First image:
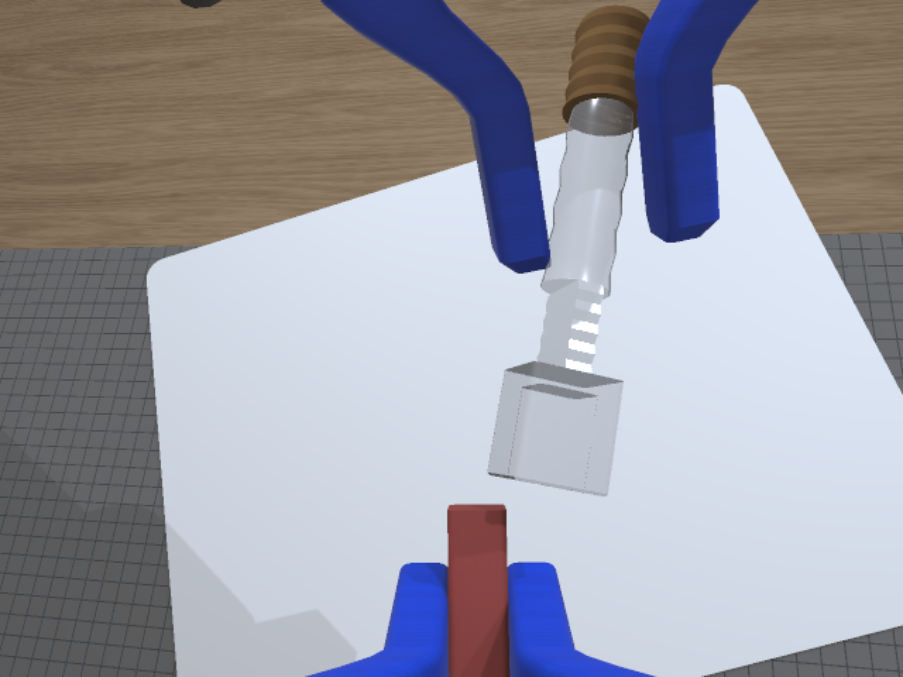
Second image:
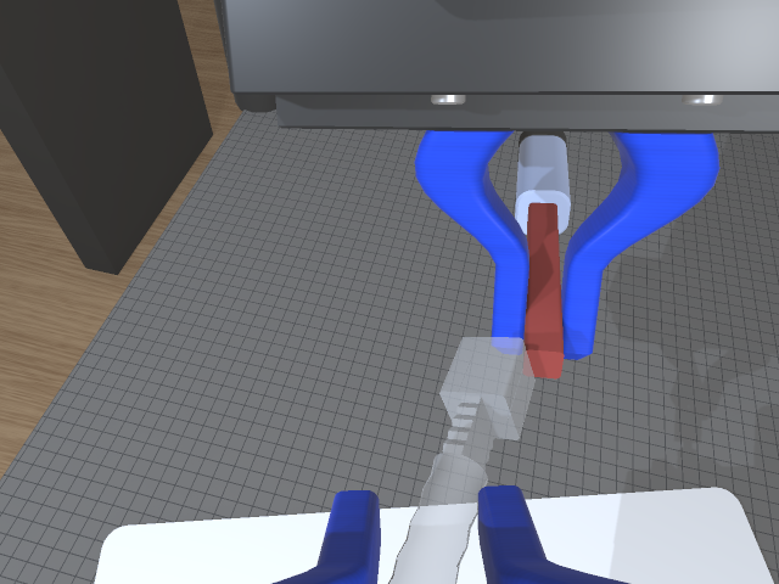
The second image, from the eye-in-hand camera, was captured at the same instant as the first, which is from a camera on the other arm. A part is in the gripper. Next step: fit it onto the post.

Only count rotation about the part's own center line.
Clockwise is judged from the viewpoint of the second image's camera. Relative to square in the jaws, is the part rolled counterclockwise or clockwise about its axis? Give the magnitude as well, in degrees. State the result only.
counterclockwise, 17°
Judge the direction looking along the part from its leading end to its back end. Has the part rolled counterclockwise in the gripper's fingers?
no
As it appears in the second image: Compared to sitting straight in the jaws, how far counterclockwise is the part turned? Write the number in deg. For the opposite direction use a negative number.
17
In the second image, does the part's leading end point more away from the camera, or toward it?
away
